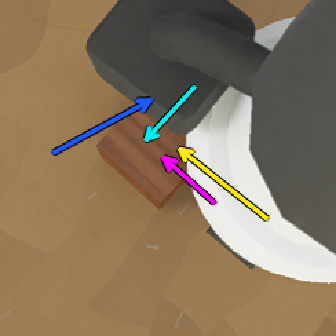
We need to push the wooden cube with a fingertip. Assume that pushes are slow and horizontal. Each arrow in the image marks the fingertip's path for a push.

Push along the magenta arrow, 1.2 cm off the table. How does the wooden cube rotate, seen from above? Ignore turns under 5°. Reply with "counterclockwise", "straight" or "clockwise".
straight
